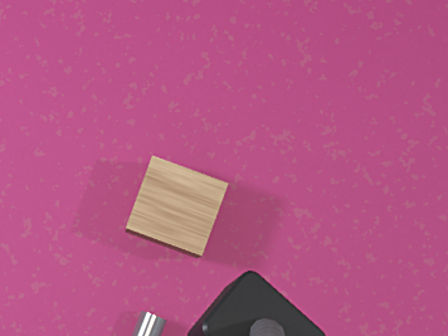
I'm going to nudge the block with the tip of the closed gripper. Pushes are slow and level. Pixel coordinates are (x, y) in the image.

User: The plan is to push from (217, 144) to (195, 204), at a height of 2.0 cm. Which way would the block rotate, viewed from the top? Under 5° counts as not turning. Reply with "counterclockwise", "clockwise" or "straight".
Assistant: clockwise
